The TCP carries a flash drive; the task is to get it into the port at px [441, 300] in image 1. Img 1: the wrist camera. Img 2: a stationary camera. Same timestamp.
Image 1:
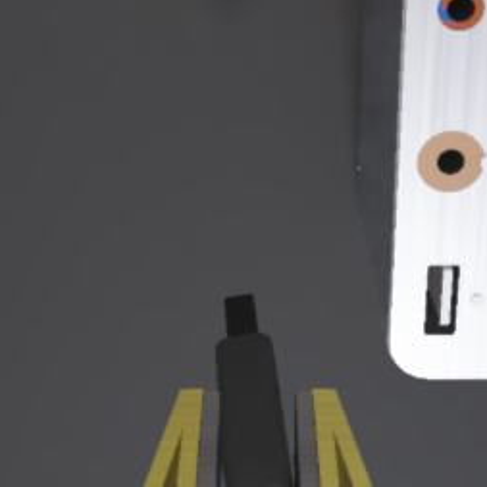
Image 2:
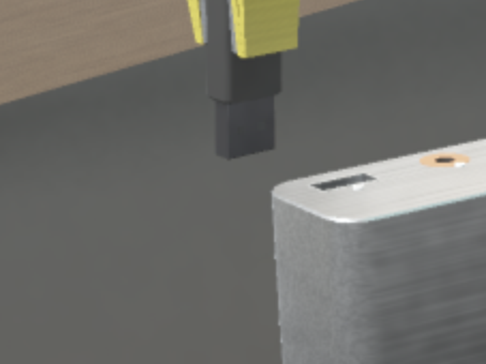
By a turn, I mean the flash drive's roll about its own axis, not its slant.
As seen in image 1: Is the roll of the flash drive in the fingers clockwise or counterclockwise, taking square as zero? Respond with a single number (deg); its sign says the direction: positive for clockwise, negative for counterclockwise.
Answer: -7.2
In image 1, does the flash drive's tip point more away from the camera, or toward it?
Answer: Away
